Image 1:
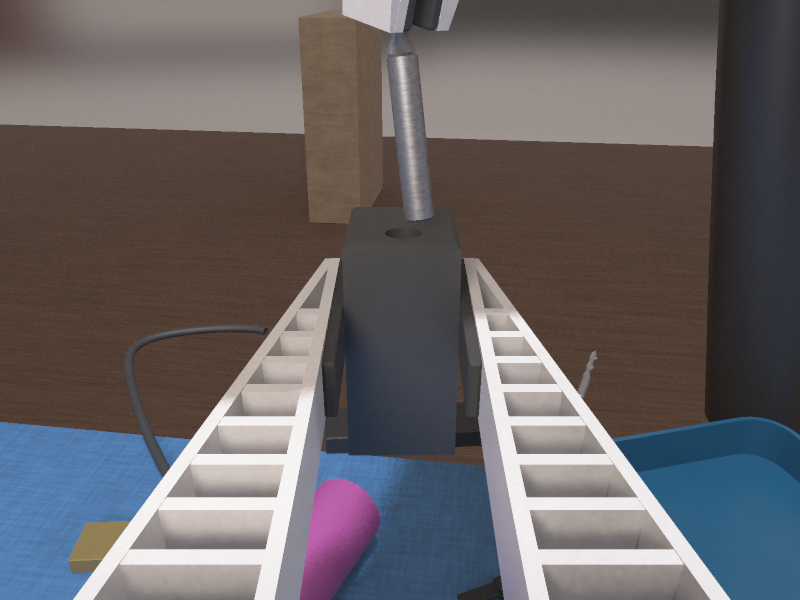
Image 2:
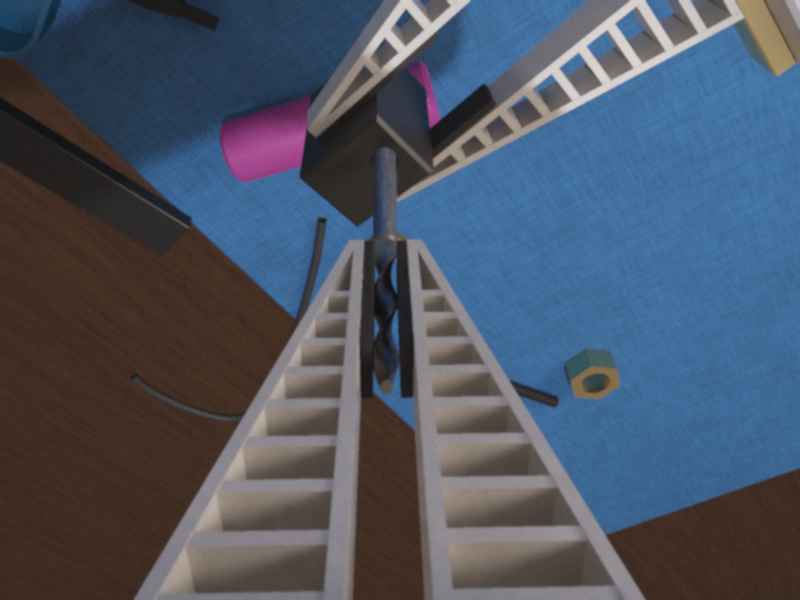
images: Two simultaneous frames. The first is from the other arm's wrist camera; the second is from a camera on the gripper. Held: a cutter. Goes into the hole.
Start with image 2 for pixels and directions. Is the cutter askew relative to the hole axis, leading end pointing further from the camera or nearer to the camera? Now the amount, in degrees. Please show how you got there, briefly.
Leading end at [384, 154]
50 mm back along its center line: [386, 324]
If it were straight, that would be at [385, 298]
The difference has a component of 28.0 px further from the camera
At about 3.7 px/mm, that's 28.0 / 3.7 = 7.6 mm
Its back end leans asin(7.6 / 50) = 9° that way, so its leading end points nearer to the camera
=> 9° nearer
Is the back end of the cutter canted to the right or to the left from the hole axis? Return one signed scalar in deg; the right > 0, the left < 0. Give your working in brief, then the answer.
Leading end at [384, 154]
50 mm back along its center line: [386, 324]
If it were straight, that would be at [385, 298]
The difference has a component of 0.0 px to the left
At about 5.2 px/mm, that's 0.0 / 5.2 = 0.0 mm
Its back end leans asin(0.0 / 50) = 0° that way
=> 0
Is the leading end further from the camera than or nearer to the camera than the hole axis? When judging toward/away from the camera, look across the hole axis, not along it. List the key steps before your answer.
Image 2: leading end at [384, 154], hole at [384, 161]
Image 1: leading end at [419, 220], hole at [403, 233]
Let g be the gap along the axis, d the offset away from image 2's camera, and s the offset to the right in image 2
s ≈ 0.1 mm
In image 2 it looks -1.6 mm out along the axis: 0.54 g + 0.84 d = -1.6
In image 1 it looks 2.4 mm out along the axis: 0.95 g + 0.2 d - 0.22 s = 2.4
Solving: g = 3.4 mm, d = -4.1 mm
=> nearer
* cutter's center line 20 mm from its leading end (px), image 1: [407, 106]
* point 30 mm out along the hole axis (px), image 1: [403, 65]
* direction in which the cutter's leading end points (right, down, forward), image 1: [0.11, 0.95, 0.28]
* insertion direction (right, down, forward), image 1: [0.00, 0.93, 0.38]
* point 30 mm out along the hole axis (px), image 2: [384, 237]
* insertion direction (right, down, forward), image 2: [-0.02, -0.68, 0.73]
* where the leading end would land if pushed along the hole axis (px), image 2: [384, 147]
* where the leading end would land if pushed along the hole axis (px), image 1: [419, 237]
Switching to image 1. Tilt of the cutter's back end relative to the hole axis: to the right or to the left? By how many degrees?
7° left
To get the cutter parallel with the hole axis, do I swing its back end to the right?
yes
